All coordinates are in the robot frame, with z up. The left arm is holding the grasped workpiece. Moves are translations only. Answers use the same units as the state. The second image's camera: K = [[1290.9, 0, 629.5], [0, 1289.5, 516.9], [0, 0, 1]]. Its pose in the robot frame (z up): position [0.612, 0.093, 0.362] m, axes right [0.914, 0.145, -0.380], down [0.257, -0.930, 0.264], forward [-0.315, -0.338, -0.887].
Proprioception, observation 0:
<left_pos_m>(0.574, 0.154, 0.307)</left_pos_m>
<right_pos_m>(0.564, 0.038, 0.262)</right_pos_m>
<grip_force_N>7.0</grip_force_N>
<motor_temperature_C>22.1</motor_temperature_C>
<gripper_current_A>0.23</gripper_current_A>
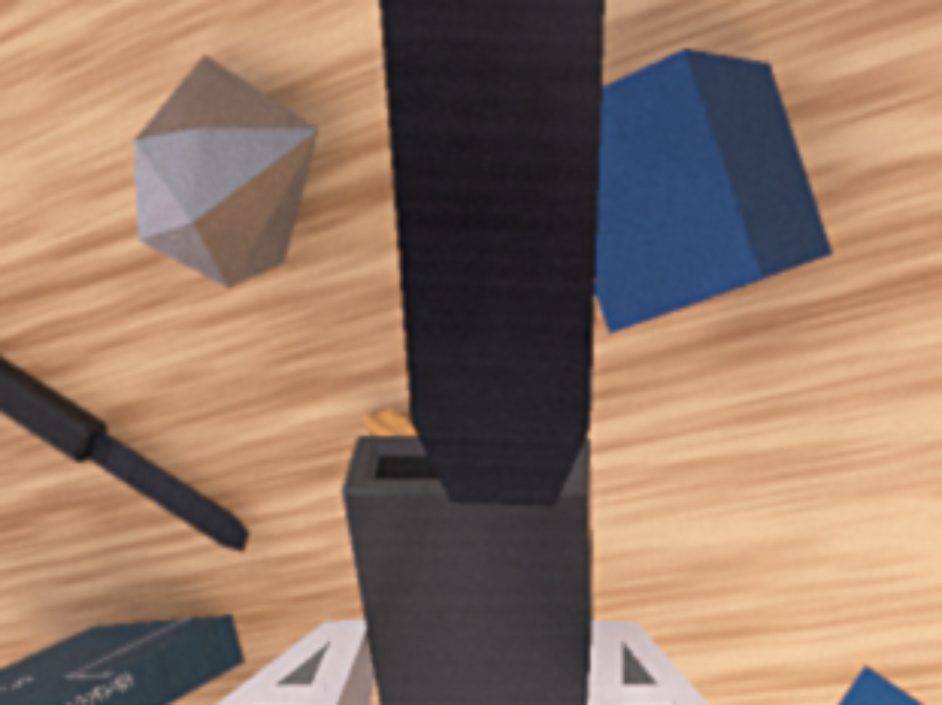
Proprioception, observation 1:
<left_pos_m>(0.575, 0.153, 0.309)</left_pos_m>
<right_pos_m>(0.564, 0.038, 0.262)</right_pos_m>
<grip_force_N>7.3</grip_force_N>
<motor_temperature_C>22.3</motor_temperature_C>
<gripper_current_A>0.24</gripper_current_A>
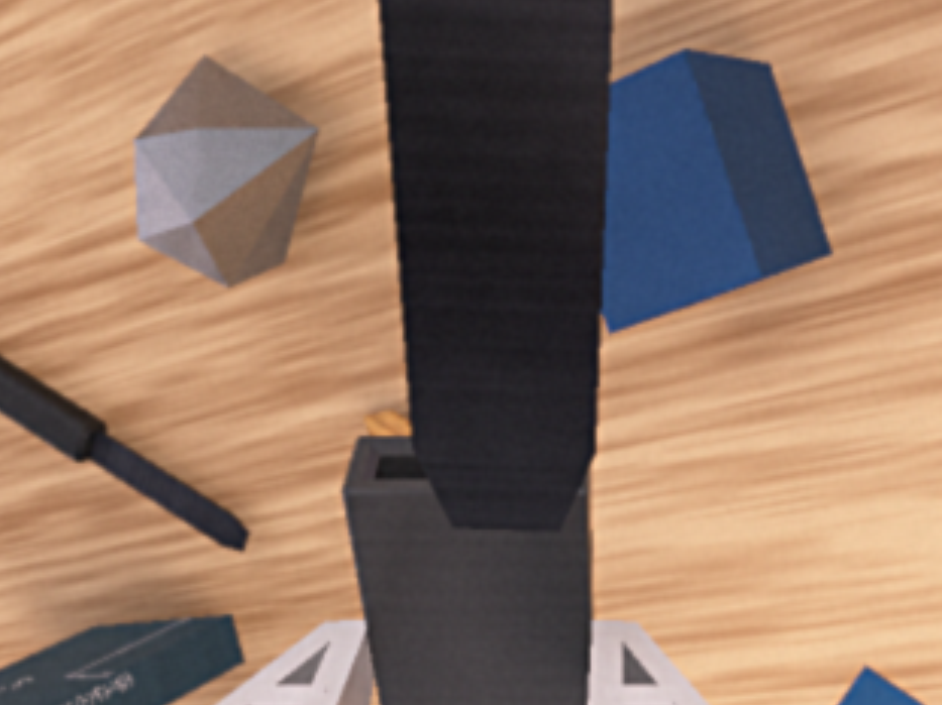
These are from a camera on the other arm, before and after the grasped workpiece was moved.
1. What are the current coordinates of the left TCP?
(0.575, 0.153, 0.309)
